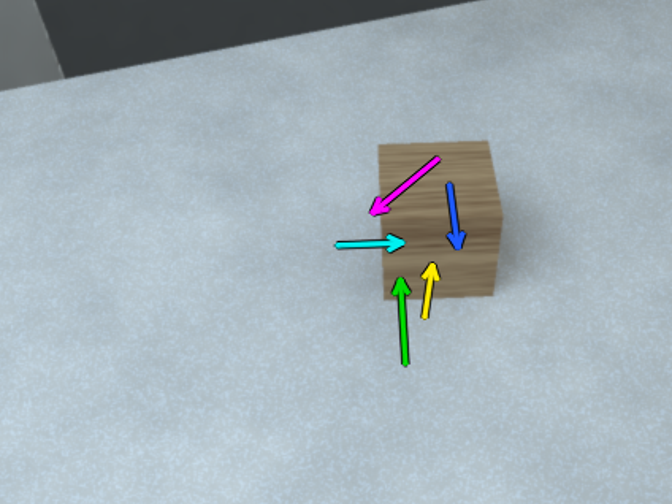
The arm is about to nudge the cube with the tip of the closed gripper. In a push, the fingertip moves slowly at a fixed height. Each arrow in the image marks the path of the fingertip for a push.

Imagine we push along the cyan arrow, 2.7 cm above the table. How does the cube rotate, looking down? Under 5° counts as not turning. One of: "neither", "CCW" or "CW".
CCW

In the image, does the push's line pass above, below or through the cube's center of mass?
Below it

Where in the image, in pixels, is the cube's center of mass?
[435, 220]

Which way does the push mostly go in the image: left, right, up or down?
right

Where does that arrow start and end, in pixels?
From [337, 245] to [401, 242]
